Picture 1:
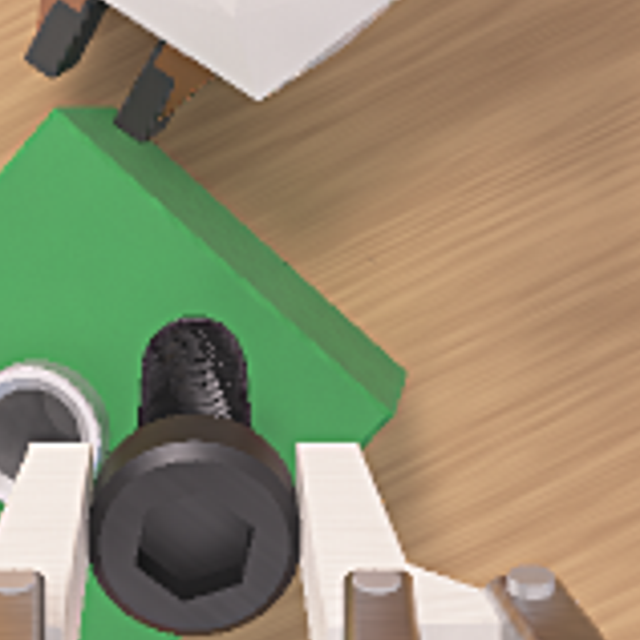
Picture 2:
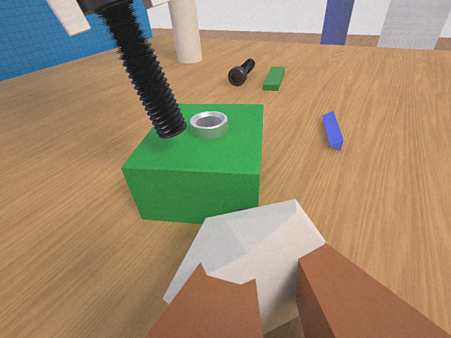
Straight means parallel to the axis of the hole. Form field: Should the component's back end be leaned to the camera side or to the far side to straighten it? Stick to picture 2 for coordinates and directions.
The back end should be leaned 5° to the camera side.

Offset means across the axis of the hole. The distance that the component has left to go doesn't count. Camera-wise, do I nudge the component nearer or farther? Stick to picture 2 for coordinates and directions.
farther

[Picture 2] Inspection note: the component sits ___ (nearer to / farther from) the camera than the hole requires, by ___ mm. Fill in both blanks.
Nearer to, 24.4 mm

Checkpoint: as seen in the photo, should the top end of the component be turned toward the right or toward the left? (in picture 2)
right

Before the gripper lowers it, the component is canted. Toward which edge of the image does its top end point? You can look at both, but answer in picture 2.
Left

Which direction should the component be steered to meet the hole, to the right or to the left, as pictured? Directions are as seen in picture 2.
It should be steered to the right.

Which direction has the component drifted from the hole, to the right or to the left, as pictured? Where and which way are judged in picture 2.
It has drifted to the left.

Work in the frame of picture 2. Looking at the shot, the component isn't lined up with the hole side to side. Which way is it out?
Left
